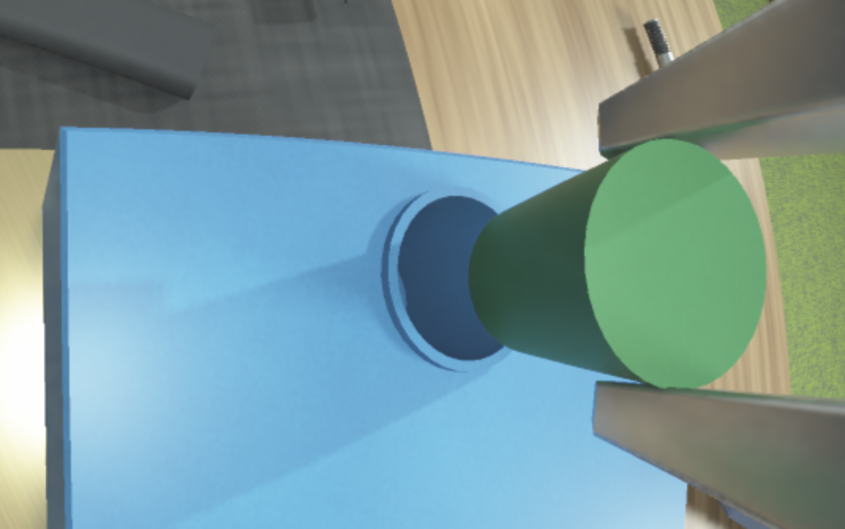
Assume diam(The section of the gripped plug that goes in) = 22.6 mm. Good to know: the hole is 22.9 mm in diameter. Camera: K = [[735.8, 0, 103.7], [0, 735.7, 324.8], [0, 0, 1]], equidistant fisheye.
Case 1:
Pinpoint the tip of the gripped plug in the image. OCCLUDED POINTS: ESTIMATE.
(534, 279)
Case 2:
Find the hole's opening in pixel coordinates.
(466, 277)
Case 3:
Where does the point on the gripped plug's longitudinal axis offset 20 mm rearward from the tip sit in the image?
(606, 271)
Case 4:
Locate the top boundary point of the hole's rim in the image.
(449, 196)
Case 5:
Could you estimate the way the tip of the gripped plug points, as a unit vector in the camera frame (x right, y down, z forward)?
[0.13, -0.02, 0.99]
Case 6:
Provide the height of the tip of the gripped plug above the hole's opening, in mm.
3.9
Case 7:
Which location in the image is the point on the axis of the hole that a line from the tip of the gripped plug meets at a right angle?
(483, 273)
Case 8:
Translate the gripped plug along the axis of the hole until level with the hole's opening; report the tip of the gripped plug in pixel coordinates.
(517, 282)
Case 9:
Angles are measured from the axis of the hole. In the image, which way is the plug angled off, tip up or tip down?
Tip up
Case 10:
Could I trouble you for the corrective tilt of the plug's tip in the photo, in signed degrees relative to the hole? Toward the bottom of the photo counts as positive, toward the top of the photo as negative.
+2°
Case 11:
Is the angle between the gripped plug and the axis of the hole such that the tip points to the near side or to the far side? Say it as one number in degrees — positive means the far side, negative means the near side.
16
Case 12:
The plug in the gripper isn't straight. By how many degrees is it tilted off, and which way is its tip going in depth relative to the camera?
16°, tip away from the camera
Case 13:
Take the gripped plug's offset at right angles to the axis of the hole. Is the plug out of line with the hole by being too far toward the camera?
No
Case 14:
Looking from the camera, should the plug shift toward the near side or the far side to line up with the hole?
Near side
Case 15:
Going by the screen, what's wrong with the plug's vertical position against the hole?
It's low
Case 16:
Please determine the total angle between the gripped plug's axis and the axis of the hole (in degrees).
16
